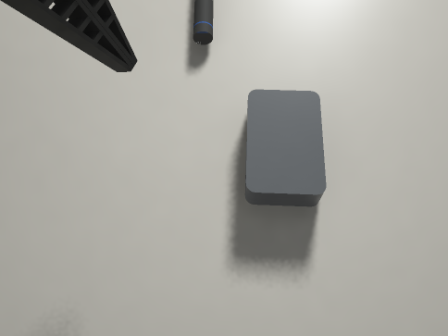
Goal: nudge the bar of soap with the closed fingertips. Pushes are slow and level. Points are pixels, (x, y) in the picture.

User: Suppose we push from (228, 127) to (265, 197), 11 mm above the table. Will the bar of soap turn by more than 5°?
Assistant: Yes
